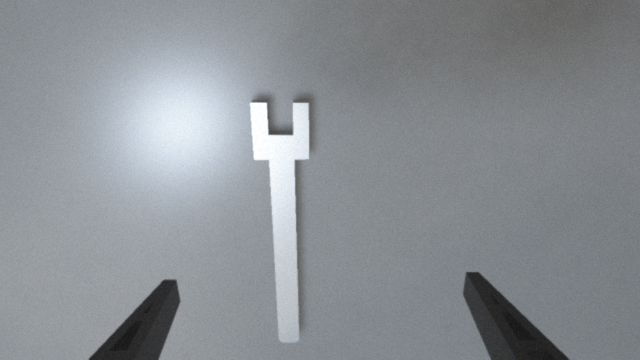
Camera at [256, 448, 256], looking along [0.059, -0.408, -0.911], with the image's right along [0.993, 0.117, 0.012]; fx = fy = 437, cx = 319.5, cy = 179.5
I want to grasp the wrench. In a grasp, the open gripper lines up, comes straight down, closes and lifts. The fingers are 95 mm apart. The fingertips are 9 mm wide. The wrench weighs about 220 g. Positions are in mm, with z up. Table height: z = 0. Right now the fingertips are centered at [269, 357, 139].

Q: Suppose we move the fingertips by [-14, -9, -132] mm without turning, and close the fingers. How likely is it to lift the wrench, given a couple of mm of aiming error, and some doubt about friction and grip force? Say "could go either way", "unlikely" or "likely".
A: could go either way

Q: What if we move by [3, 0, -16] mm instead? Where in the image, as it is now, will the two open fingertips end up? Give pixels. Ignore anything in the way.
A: [198, 262] and [458, 256]

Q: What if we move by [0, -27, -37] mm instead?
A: [203, 285] and [422, 280]

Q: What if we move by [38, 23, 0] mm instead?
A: [300, 243] and [600, 235]

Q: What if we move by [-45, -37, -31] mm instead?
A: [93, 304] and [316, 299]

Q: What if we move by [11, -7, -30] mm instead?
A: [227, 257] and [463, 251]

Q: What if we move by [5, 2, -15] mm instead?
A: [203, 260] and [464, 254]

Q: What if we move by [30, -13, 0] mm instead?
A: [266, 328] and [538, 322]

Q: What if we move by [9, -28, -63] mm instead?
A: [234, 256] and [427, 251]
